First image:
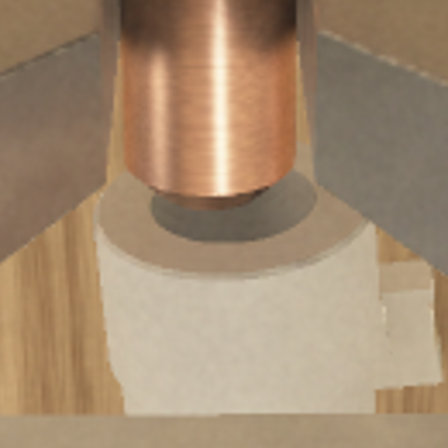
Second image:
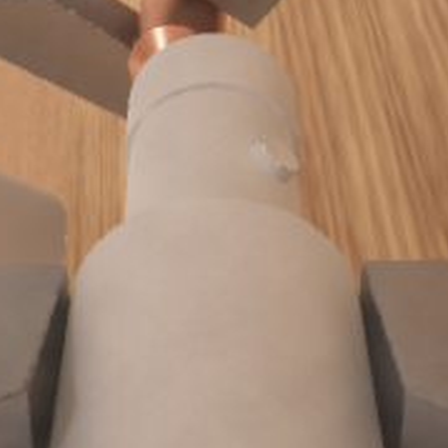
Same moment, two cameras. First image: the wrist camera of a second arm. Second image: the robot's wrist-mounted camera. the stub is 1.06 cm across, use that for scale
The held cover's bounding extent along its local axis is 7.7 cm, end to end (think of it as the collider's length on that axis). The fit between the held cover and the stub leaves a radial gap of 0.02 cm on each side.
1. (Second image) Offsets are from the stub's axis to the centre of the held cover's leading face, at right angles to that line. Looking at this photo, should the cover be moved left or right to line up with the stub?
It should be moved left.
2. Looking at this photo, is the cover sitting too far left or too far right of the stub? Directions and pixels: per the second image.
It's sitting too far right.
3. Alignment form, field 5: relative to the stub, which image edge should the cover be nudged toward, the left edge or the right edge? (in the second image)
Left edge
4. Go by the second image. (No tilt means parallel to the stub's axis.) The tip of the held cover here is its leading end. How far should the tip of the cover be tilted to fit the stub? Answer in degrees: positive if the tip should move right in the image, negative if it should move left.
+4°
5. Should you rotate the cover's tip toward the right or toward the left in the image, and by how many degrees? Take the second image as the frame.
Toward the right, 4°
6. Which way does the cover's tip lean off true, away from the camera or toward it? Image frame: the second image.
Away
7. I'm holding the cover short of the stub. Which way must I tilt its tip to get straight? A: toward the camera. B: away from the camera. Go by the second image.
A
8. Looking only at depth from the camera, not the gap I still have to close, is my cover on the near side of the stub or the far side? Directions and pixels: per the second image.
It's on the far side.
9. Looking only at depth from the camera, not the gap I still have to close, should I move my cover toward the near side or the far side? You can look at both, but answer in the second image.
Toward the near side.
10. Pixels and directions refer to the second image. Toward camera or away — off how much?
1 mm away from the camera.
